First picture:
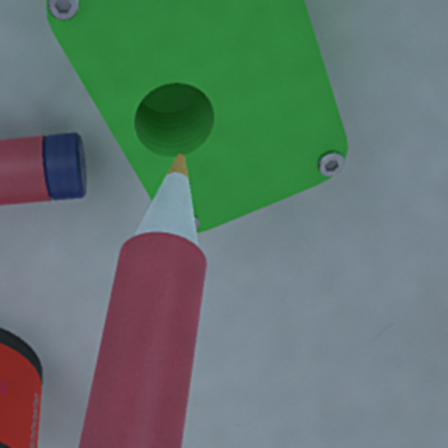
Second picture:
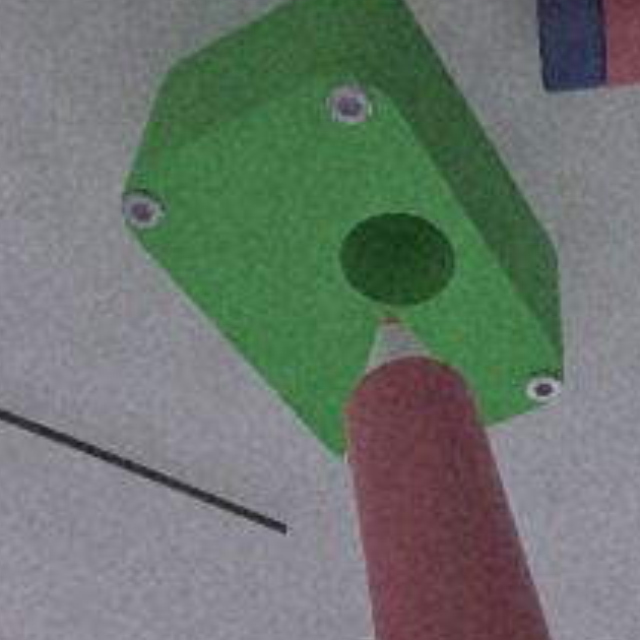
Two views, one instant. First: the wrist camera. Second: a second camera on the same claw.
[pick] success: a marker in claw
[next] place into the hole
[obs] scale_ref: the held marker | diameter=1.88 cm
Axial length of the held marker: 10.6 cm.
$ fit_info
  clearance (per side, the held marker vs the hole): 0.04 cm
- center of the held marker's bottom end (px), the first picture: [180, 157]
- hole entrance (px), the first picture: [174, 121]
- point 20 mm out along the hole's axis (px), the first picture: [179, 168]
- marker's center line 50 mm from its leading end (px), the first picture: [149, 339]
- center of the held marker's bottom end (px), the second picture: [388, 316]
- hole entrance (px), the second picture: [397, 261]
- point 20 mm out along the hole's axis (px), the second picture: [391, 338]
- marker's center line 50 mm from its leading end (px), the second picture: [429, 496]
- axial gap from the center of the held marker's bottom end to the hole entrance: 15 mm
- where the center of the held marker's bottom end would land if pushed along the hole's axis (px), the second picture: [393, 259]
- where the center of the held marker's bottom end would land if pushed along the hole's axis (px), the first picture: [177, 122]
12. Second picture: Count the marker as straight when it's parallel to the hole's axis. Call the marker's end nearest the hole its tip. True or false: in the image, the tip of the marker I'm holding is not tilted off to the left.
False
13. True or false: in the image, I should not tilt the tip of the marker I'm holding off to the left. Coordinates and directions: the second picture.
True
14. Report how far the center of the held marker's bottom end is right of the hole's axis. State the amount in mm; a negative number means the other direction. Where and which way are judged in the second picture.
-1
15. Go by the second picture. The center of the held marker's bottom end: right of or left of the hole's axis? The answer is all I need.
left
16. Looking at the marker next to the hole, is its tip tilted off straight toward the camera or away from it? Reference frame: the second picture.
Its tip is tilted off away from the camera.
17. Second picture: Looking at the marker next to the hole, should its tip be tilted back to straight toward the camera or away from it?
Its tip should be tilted back toward the camera.
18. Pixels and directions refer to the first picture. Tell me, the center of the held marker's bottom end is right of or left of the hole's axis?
right
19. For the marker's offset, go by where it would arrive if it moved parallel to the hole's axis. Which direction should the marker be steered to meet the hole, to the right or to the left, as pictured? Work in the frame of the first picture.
It should be steered to the left.
